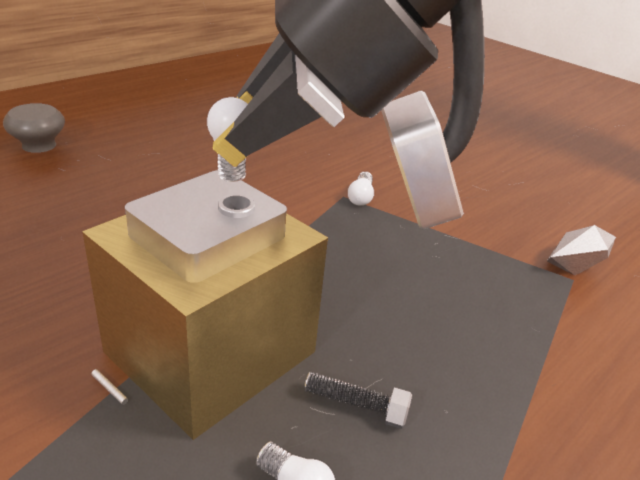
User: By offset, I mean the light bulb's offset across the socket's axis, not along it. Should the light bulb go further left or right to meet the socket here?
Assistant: right
